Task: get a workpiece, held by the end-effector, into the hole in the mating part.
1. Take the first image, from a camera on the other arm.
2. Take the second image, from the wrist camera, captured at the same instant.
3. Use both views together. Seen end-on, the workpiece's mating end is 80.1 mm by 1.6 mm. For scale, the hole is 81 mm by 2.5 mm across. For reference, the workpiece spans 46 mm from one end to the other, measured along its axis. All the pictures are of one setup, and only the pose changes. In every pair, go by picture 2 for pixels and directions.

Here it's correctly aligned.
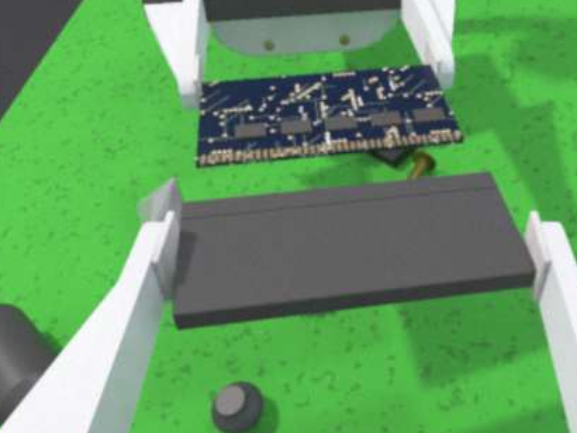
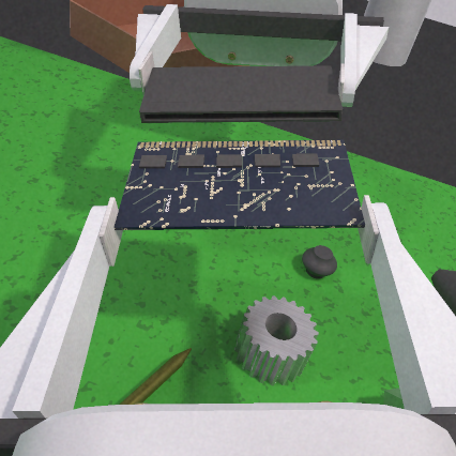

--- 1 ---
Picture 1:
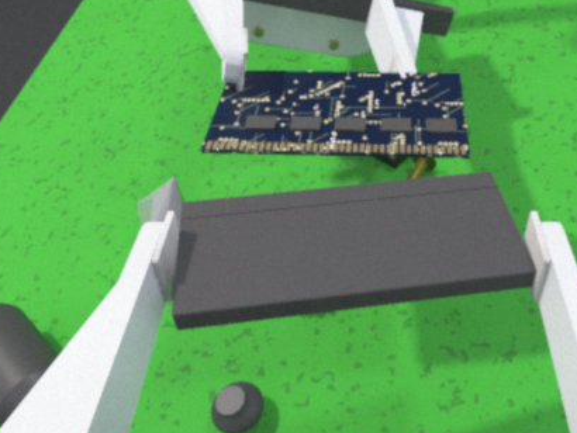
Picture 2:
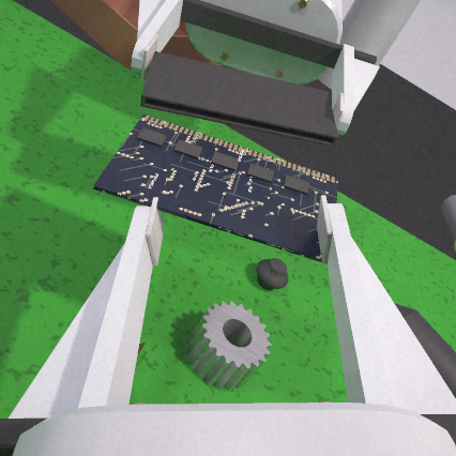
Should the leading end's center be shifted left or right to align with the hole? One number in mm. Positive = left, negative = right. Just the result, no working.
-0.3
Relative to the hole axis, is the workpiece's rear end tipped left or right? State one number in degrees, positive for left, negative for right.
11

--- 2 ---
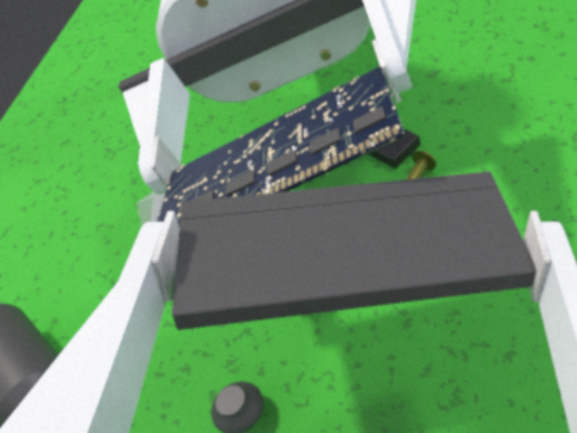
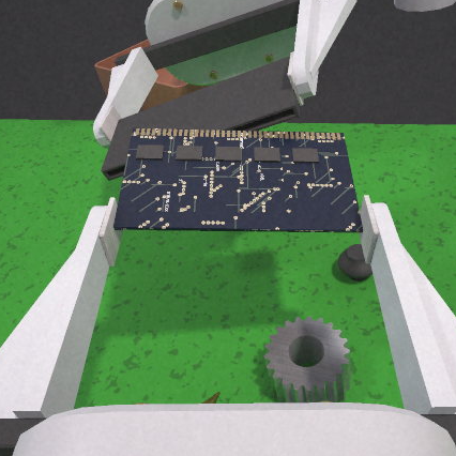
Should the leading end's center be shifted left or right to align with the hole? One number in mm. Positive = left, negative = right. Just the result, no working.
16.4
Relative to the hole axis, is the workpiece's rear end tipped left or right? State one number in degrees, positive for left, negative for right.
-2
